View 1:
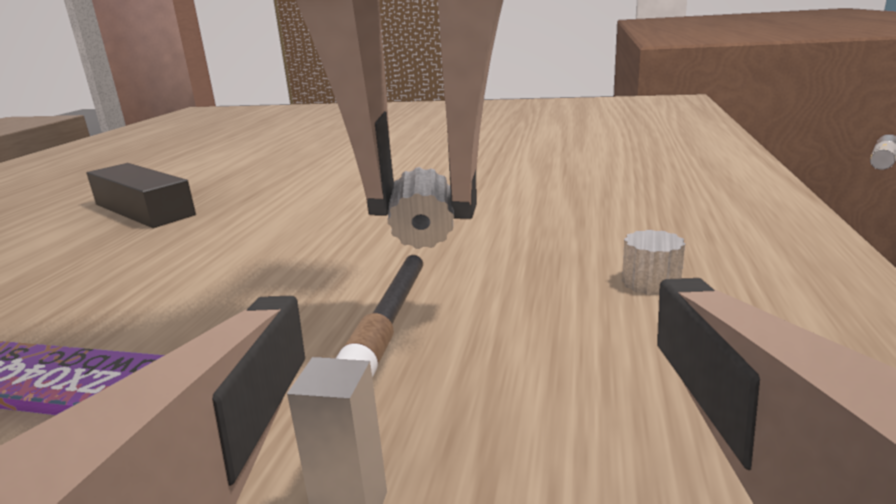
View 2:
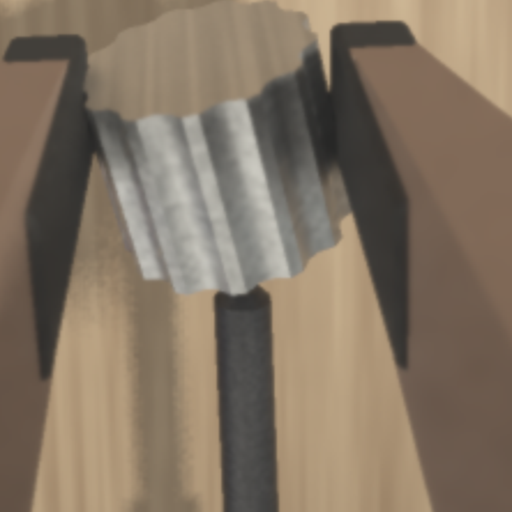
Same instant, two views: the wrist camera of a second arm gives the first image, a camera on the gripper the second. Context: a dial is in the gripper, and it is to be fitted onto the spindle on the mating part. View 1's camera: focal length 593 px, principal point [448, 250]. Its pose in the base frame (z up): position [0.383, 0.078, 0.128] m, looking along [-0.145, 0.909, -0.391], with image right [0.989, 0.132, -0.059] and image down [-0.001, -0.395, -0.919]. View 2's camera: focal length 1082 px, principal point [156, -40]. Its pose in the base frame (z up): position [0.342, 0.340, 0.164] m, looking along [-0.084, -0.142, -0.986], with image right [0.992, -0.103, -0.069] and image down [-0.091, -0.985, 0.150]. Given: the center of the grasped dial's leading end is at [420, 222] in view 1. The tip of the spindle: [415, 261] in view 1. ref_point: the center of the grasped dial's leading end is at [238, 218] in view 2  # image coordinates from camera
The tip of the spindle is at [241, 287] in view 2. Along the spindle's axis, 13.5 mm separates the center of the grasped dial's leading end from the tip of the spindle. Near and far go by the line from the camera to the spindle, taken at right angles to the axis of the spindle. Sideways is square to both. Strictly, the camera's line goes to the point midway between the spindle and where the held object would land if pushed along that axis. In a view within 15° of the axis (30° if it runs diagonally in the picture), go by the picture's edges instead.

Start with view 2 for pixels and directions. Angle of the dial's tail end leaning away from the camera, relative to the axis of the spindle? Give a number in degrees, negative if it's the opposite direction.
-13

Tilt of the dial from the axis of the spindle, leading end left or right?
right

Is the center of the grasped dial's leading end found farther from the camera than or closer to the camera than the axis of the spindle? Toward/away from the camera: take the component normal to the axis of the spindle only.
closer

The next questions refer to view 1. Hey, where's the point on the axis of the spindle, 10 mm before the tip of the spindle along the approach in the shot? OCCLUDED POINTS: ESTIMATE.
[421, 251]

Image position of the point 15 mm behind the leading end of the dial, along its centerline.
[421, 202]

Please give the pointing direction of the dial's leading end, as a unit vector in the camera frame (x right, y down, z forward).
[0.02, 0.59, -0.81]

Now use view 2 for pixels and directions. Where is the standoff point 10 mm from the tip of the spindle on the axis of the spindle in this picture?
[238, 211]

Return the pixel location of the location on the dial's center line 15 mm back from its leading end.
[207, 104]

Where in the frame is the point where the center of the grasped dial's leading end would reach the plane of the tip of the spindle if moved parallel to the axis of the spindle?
[242, 329]

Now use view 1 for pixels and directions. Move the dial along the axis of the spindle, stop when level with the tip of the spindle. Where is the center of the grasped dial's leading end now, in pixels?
[412, 235]
